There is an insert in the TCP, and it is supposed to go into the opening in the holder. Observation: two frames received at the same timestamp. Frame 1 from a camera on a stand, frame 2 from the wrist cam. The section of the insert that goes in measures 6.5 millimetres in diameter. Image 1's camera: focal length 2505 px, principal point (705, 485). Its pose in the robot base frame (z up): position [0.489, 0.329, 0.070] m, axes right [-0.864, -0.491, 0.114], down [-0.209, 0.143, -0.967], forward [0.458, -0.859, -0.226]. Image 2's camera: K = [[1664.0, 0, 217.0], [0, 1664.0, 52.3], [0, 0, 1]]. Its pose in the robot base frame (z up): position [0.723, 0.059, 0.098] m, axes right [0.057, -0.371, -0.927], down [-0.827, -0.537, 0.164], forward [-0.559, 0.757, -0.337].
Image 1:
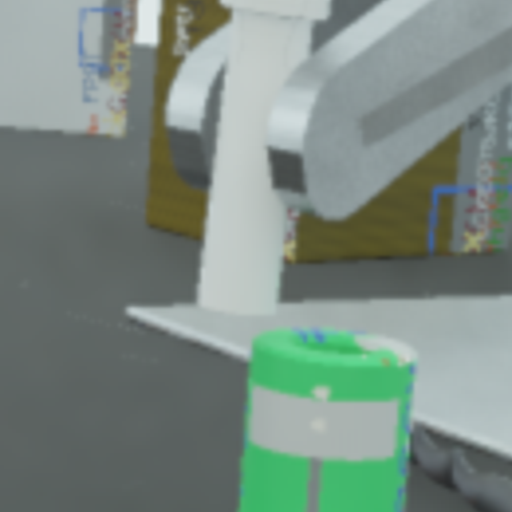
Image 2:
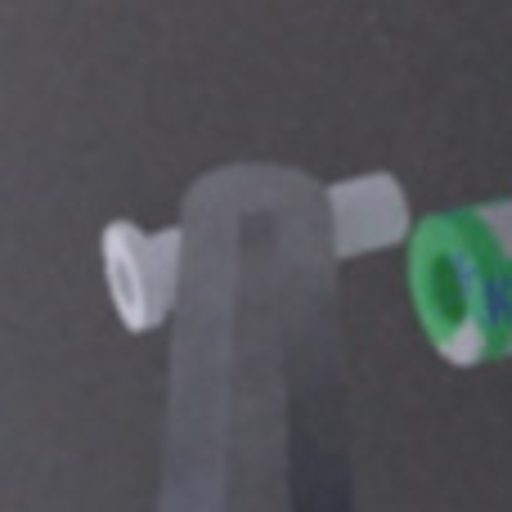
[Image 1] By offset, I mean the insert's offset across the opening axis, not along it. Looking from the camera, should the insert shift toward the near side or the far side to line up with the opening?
Far side
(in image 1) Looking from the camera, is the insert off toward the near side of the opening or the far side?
Near side
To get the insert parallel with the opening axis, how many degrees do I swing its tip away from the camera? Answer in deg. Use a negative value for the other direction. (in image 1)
+1
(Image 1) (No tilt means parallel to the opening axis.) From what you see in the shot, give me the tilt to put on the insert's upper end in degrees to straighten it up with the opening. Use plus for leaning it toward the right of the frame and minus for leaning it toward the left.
-3°
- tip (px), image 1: (236, 307)
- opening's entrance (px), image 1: (335, 343)
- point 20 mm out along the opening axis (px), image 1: (354, 111)
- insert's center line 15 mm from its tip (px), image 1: (258, 131)
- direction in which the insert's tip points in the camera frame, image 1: [-0.16, 0.97, 0.20]
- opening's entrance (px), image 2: (443, 291)
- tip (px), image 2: (390, 206)
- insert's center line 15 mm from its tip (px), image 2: (246, 247)
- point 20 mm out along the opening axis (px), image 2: (246, 338)
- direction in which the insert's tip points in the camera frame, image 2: [0.91, -0.21, 0.35]
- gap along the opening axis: 3 mm
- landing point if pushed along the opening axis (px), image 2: (416, 201)
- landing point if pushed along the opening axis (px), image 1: (234, 340)
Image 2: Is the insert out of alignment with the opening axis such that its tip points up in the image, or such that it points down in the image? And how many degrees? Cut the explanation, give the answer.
3 deg up
